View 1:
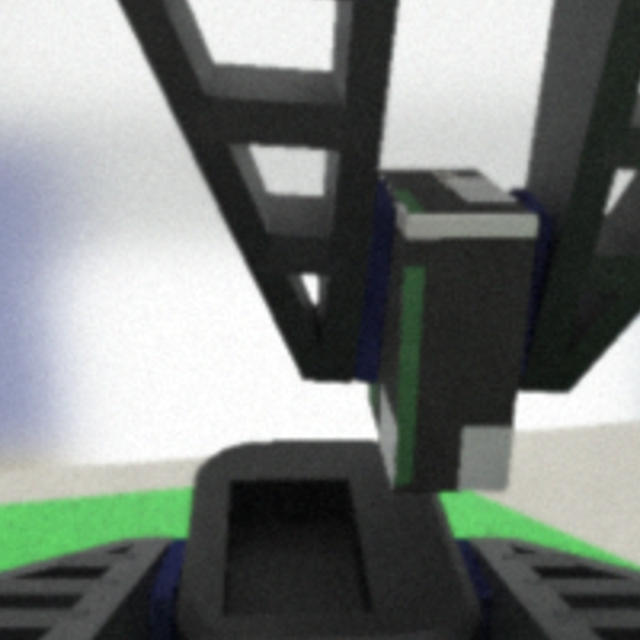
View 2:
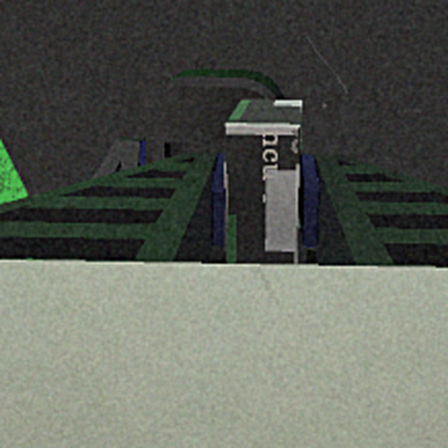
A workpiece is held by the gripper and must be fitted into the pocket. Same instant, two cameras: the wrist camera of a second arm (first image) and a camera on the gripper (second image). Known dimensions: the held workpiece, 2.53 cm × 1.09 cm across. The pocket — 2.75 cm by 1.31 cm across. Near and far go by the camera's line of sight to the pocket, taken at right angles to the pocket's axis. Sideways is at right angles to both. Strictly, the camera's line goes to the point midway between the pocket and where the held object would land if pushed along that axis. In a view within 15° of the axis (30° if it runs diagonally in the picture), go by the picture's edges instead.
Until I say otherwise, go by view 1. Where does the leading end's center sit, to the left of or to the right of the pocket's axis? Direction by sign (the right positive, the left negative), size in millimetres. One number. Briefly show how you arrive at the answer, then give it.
Leading end at [429, 441], pocket at [293, 538]
Gap along the axis ≈ 5.5 mm
Pushed straight in, it lands at [426, 487]
Its miss has a component of 130.8 px to the right
Scale that way ≈ 9.71 px/mm
Offset = 130.8 / 9.71 = 13.5 mm
So: 13.5

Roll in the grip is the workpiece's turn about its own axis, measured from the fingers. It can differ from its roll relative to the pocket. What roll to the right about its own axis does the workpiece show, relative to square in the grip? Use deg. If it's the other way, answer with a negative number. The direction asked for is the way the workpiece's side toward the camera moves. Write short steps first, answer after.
Across its leading end, its midline runs from [378, 441] to [480, 440]
Square in the fingers, that would run from [378, 441] to [480, 440]
So it's rolled about 0°
So: 0

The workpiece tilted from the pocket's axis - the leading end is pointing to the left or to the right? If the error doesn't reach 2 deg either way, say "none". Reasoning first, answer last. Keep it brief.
Leading end at [429, 441]
20 mm back along its center line: [442, 247]
If it were straight, that would be at [442, 247]
The difference has a component of 0.0 px to the right
At about 10.48 px/mm, that's 0.0 / 10.48 = 0.0 mm
Its tail end leans asin(0.0 / 20) = 0° that way
So: none

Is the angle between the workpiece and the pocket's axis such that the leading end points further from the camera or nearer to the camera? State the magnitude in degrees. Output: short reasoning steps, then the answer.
If it were straight, the workpiece would be seen about 67° from end-on
It's seen about 67° from end-on
Its tail end leans 67 - 67 = 0°
So: 0 deg

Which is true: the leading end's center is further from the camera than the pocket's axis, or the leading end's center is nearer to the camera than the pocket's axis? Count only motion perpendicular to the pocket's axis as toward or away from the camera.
further
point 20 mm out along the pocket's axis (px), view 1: [292, 338]
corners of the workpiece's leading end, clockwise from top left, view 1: [366, 399], [458, 397], [507, 492], [393, 494]
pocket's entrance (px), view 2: [198, 209]
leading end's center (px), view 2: [271, 166]
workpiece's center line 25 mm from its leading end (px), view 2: [261, 208]
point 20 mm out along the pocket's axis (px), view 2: [178, 246]
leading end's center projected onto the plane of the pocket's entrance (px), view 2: [272, 159]
